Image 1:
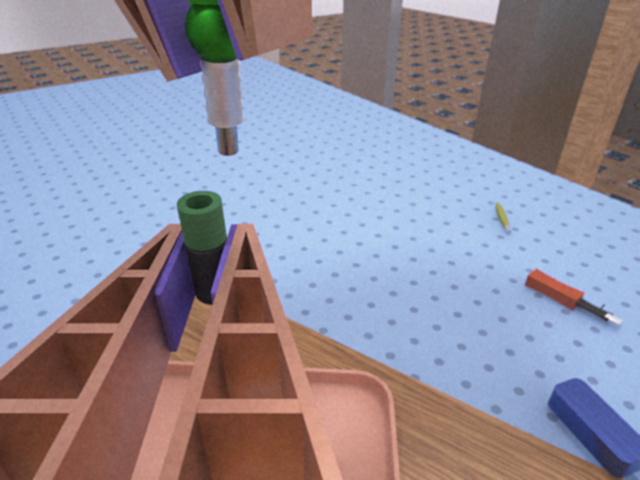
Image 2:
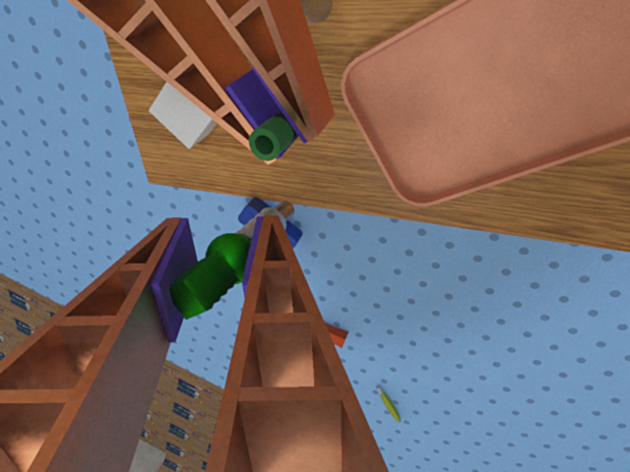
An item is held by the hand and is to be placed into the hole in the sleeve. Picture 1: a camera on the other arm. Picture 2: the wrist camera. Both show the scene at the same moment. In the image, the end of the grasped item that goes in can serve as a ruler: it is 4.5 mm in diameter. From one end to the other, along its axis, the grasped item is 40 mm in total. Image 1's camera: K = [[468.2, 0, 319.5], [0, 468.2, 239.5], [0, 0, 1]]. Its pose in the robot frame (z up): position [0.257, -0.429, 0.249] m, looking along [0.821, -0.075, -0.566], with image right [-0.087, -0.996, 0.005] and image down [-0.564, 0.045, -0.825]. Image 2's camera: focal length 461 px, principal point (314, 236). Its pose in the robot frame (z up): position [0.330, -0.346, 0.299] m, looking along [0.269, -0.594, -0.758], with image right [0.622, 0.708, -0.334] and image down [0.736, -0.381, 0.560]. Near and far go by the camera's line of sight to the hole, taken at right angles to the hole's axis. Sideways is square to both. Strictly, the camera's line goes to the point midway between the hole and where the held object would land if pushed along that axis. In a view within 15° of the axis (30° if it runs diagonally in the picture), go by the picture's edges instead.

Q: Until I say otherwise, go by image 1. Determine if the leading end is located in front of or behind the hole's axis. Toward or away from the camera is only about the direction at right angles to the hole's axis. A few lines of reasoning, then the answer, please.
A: Image 1: leading end at (228, 150), hole at (199, 201)
Image 2: leading end at (287, 208), hole at (264, 145)
Let g be the gap along the axis, d the offset away from image 1's camera, and s the offset to the right in image 1
s ≈ 7.1 mm
In image 1 it looks 9.8 mm out along the axis: 0.86 g + 0.52 d - 0.02 s = 9.8
In image 2 it looks 15.7 mm across the axis (down is positive): 0.99 d + 0.13 s = 15.7
Solving: g = 2.5 mm, d = 14.9 mm
=> Behind
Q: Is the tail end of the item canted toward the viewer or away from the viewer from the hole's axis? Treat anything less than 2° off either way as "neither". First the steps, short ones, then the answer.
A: If it were straight, the item would be seen about 64° from end-on
It's seen about 60° from end-on
Its tail end leans 64 - 60 = 4° toward the viewer, so its leading end points away from the viewer
=> Toward
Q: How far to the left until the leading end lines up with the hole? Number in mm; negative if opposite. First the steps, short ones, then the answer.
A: Leading end at (228, 150), hole at (199, 201)
Gap along the axis ≈ 2.6 mm
Pushed straight in, it lands at (229, 161)
Its miss has a component of 35.9 px to the right
Scale that way ≈ 5.03 px/mm
Offset = 35.9 / 5.03 = 7.1 mm
=> 7.1
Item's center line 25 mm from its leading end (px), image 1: (216, 27)
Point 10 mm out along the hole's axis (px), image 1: (190, 153)
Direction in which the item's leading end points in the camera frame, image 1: [-0.05, 0.75, 0.66]
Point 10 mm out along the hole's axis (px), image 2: (244, 161)
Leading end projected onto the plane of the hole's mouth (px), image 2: (291, 203)
